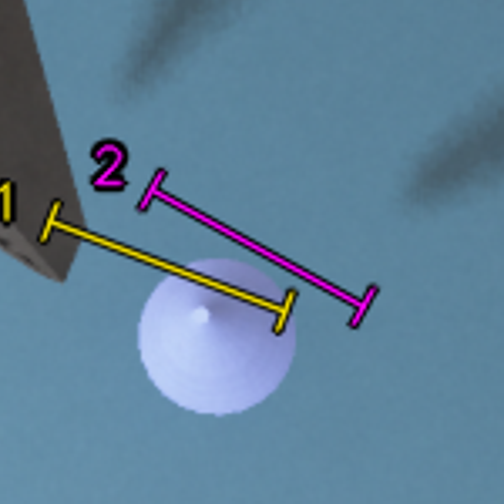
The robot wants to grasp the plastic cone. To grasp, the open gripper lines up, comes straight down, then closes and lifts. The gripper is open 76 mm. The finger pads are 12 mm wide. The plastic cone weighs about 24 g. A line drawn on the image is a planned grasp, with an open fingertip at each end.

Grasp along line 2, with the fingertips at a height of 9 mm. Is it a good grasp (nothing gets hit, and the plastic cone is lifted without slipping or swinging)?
No
